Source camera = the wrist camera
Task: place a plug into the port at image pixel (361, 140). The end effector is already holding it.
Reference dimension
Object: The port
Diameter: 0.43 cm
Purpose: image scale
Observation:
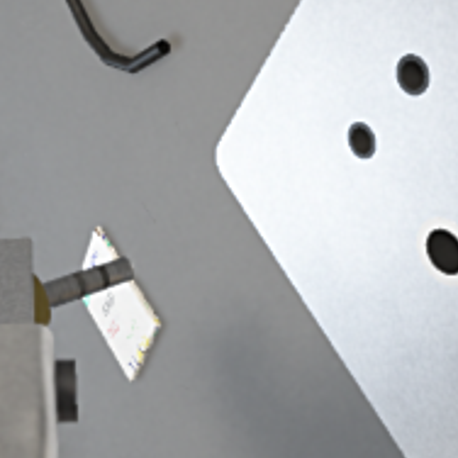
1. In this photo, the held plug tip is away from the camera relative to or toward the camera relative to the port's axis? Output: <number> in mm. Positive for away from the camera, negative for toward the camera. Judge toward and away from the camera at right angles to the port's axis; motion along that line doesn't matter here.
+5.4
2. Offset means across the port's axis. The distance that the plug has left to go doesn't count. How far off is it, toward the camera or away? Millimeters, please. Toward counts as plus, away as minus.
-5.4 mm
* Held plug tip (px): (129, 267)
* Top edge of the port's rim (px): (357, 127)
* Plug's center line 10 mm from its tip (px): (65, 289)
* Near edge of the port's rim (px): (370, 137)
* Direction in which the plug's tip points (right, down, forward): [0.85, -0.24, 0.47]
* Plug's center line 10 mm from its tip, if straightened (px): (65, 289)
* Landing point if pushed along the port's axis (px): (353, 190)
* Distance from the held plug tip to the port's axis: 8.8 mm
